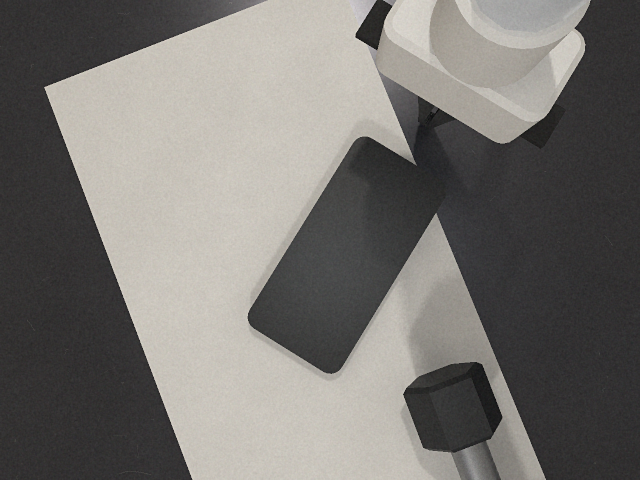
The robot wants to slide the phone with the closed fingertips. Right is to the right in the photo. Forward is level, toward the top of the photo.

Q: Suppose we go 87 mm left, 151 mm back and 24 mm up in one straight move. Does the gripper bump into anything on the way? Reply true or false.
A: true
